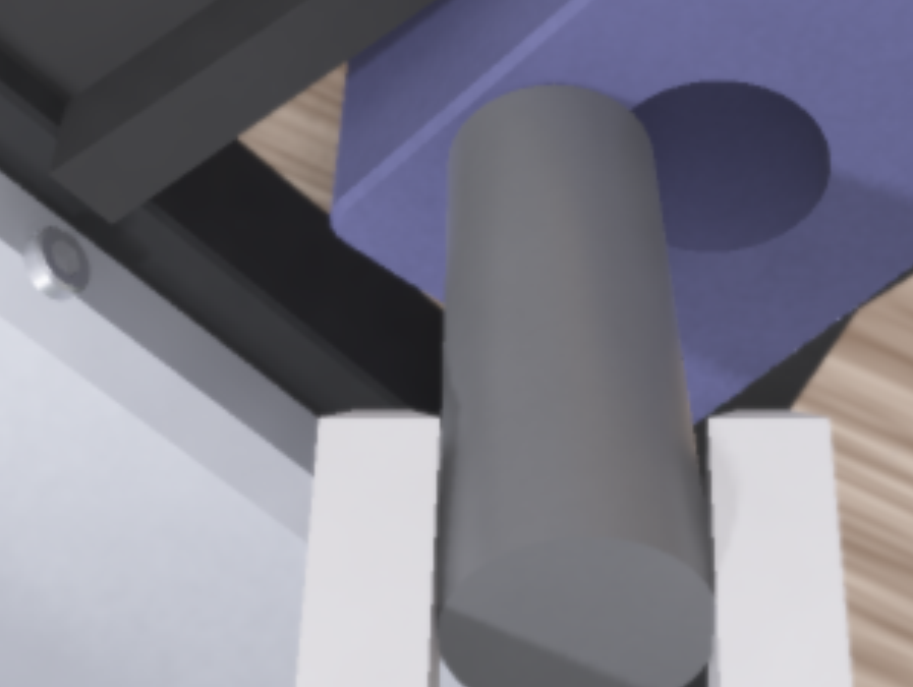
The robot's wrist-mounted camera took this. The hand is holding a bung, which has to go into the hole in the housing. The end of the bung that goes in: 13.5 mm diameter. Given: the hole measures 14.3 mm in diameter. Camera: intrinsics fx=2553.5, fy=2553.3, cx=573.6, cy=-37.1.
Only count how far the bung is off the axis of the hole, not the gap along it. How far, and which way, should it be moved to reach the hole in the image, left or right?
10.1 mm right

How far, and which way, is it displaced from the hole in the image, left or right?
10.1 mm left

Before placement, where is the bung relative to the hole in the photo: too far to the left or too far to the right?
It's too far to the left.

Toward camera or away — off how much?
1.1 mm toward the camera.

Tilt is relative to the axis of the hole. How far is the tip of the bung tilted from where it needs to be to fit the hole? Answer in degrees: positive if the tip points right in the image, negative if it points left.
-3°

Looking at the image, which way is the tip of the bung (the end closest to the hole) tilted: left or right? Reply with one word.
left

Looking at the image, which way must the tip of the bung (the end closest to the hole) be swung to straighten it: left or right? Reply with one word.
right
